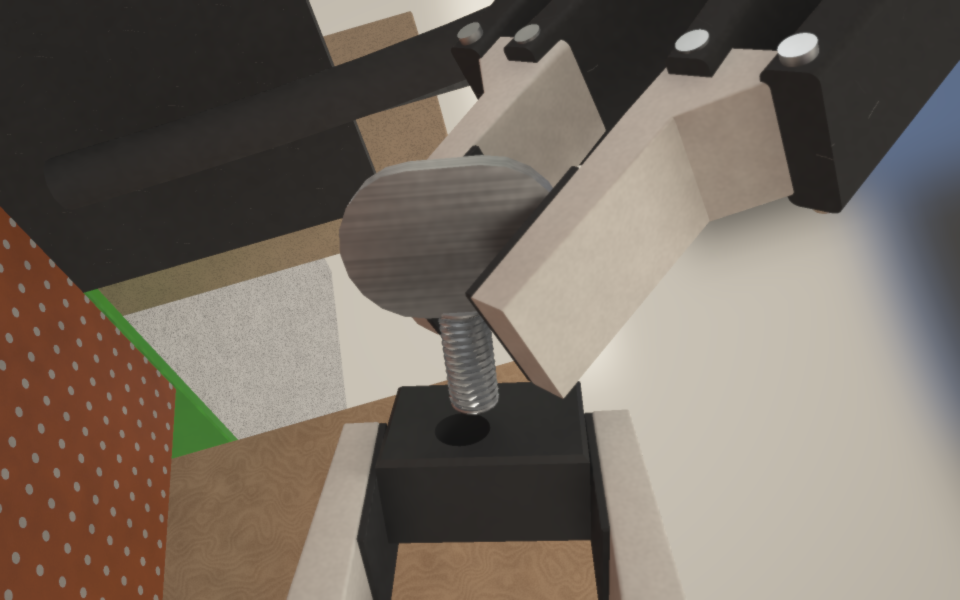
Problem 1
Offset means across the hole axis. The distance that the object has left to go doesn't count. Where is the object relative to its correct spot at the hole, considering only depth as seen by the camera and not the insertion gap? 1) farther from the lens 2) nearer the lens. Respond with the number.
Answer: 1

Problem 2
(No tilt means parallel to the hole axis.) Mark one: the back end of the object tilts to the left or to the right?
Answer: left

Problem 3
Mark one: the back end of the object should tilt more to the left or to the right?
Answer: right

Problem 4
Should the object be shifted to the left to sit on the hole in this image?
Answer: Yes

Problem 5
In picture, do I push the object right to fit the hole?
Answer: No
